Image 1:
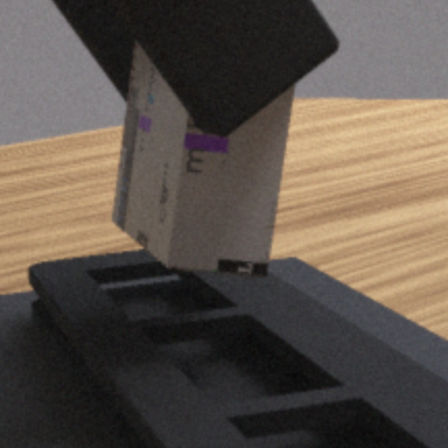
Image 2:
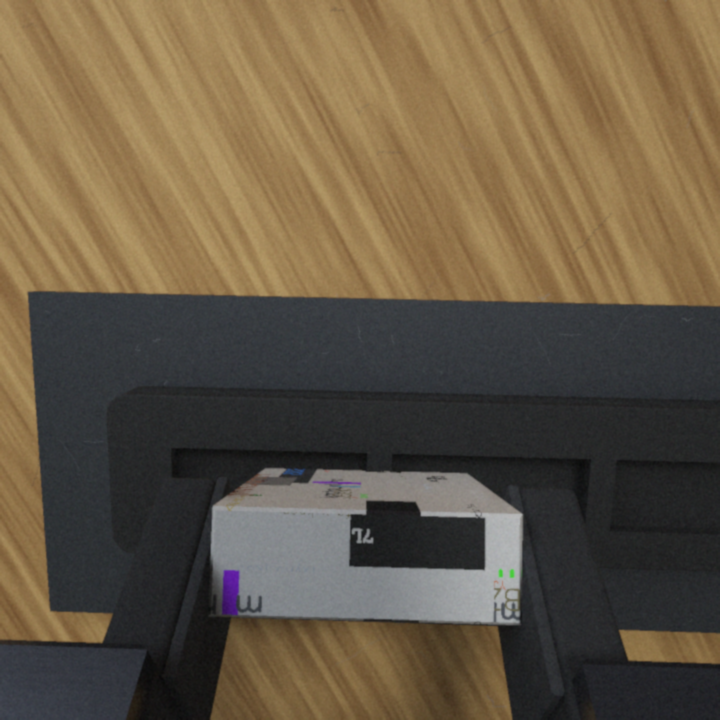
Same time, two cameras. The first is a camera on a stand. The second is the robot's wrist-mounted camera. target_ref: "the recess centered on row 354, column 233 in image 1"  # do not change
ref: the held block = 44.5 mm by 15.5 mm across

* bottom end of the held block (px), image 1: (182, 249)
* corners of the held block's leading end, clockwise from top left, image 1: (114, 224), (194, 232), (262, 278), (169, 269)
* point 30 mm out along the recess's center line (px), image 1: (216, 148)
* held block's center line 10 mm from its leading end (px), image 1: (191, 188)
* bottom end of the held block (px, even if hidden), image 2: (365, 505)
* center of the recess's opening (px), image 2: (489, 492)
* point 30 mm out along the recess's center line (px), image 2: (522, 554)
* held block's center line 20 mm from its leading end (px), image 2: (365, 526)
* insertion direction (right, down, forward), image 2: [0.02, -0.15, 0.99]
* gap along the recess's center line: 11 mm
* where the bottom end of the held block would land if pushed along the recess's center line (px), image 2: (365, 487)
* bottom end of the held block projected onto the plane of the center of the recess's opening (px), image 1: (188, 313)

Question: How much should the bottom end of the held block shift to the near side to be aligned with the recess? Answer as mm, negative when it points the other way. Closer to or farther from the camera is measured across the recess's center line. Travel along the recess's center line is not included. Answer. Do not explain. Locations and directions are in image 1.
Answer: 29

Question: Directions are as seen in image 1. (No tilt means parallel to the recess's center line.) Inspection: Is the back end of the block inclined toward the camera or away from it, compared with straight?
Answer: The back end is inclined 2° away from the camera.

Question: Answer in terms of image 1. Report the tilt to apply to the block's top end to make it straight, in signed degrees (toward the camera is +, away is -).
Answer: +2°

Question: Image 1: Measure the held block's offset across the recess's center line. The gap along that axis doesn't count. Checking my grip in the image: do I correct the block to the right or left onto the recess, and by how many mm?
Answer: Right, 6 mm

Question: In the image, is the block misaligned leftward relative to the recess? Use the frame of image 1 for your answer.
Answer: Yes

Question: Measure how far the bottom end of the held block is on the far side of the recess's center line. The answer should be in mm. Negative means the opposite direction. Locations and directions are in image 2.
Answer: -8

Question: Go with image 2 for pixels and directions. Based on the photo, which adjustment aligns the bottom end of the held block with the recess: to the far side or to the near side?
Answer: far side
